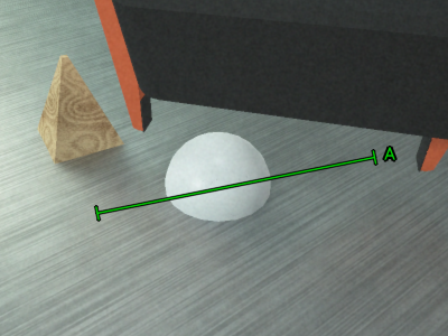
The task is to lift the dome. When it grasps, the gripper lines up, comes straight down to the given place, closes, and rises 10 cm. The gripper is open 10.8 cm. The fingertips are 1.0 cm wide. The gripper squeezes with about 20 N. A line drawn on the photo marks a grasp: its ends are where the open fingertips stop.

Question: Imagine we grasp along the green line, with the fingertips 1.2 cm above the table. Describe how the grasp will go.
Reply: It slips out as the fingers close.
